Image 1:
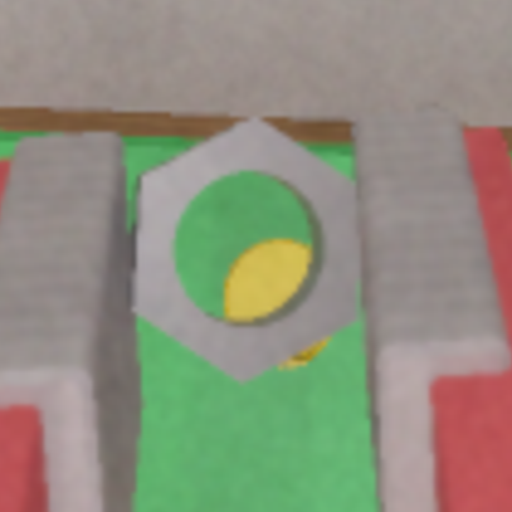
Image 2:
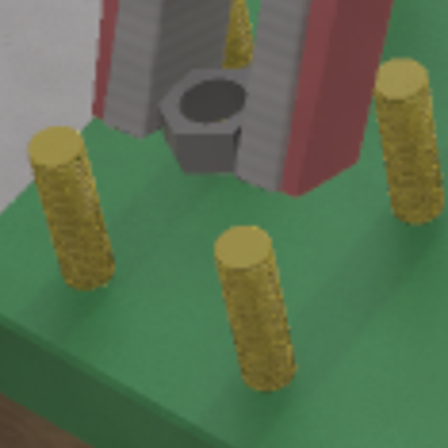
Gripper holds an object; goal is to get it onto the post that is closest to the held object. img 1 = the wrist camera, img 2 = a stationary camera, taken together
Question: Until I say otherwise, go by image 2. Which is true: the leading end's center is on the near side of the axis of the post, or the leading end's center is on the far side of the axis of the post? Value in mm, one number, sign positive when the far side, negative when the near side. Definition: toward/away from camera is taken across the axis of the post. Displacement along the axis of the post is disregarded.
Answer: -2.5

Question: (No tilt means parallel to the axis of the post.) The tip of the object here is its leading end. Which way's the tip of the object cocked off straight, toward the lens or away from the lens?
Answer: Toward

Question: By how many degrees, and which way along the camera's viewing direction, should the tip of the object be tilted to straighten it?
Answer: 9° away from the camera
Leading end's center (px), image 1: (239, 244)
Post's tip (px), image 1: (279, 296)
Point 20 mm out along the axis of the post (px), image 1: (273, 277)
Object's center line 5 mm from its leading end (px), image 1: (246, 247)
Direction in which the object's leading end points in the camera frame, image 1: [-0.13, 0.21, 0.97]
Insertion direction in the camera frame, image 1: [-0.01, 0.31, 0.95]
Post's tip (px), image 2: (242, 246)
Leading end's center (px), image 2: (221, 141)
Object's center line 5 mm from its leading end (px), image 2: (215, 111)
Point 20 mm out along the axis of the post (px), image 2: (221, 150)
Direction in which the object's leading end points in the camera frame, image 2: [0.11, 0.76, 0.64]
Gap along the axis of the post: 24.7 mm
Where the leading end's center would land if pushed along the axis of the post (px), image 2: (247, 260)
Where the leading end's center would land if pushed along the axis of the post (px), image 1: (251, 272)
